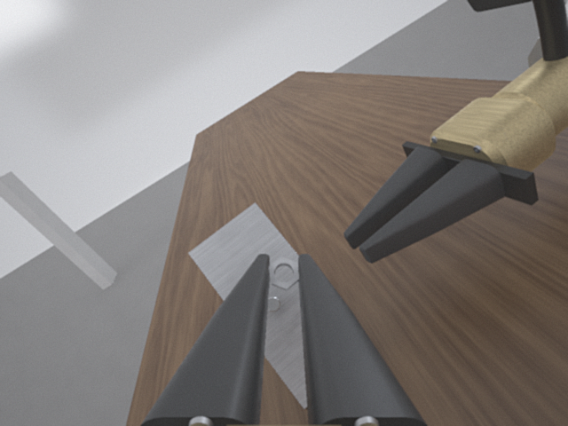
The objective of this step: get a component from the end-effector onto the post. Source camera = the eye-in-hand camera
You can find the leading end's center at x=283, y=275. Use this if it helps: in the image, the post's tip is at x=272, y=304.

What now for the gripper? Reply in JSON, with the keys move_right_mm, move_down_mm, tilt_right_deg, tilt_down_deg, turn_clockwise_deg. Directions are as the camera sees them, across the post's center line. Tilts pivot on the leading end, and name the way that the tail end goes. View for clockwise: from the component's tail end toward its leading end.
{"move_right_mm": -5.1, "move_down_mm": 13.3, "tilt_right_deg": 2, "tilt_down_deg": 5, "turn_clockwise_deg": 0}
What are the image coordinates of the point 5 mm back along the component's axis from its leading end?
x=283, y=273
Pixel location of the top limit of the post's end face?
x=273, y=297
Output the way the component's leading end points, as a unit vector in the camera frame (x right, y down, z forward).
[0.00, 0.34, 0.94]
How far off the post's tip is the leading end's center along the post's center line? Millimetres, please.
Can't tell exactly from nearly end-on: roughly 15 to 35 mm. A side view would help.
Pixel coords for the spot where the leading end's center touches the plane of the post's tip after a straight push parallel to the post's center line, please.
x=282, y=279
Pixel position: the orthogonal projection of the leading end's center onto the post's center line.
x=272, y=304
